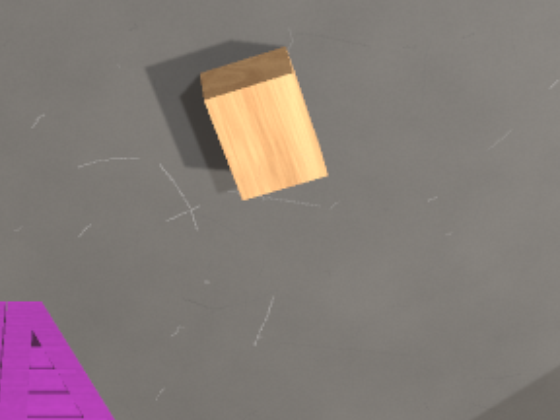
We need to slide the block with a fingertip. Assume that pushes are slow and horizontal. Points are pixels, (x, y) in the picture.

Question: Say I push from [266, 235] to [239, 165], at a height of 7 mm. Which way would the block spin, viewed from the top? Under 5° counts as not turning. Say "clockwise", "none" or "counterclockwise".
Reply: clockwise
